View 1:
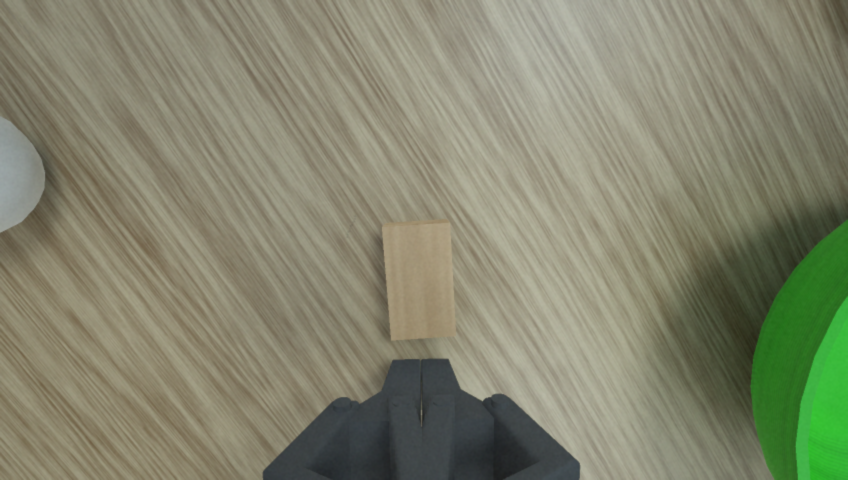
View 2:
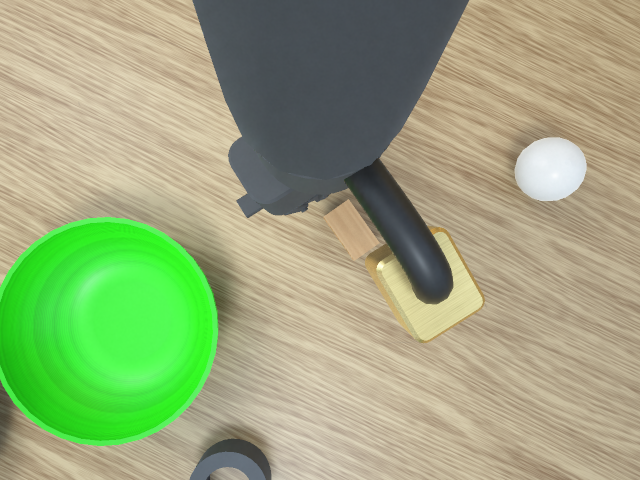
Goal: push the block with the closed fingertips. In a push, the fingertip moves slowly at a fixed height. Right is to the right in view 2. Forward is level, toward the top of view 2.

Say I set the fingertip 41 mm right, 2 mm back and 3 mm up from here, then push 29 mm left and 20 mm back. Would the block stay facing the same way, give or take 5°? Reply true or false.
false
